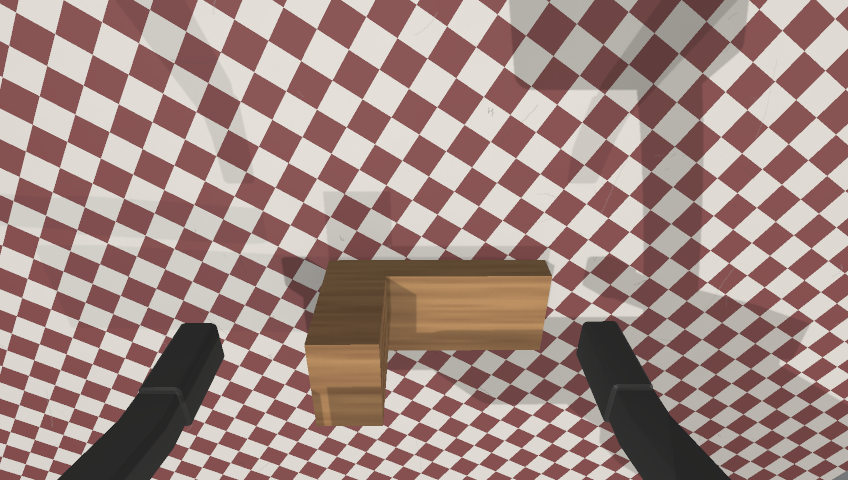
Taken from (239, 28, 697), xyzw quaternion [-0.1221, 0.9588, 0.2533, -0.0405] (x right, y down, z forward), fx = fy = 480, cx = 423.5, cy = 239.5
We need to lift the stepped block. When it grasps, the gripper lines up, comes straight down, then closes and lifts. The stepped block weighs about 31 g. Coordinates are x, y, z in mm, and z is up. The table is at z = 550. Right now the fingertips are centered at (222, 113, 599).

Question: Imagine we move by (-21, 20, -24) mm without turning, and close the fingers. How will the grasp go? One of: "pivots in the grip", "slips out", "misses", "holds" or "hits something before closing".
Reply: holds

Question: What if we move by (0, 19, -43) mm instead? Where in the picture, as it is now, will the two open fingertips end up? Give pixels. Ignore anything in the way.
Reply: (260, 299) and (523, 298)

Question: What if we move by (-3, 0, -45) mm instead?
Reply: (276, 255) and (549, 254)

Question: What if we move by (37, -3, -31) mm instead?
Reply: (134, 243) and (443, 242)
